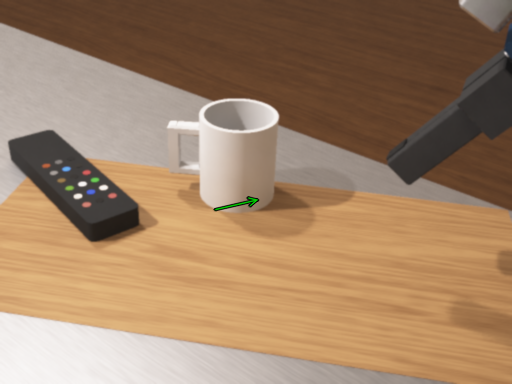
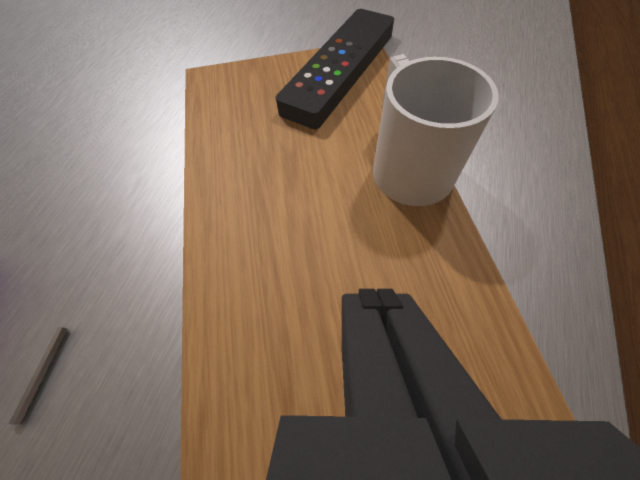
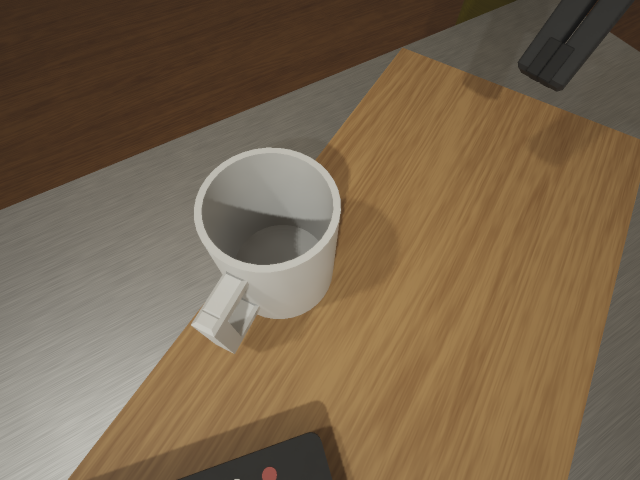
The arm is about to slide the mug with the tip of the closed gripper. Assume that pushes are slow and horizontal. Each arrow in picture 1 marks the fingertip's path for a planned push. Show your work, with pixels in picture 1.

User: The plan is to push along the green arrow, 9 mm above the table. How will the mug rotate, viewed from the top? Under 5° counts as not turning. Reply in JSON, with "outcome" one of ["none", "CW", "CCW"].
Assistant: Center of mass: (230, 159)
Path: (215, 209) to (256, 200)
Looking along the push, its line passes 34 mm right of the center of mass.
Pushing on the right turns it counterclockwise.
Answer: {"outcome": "CCW"}
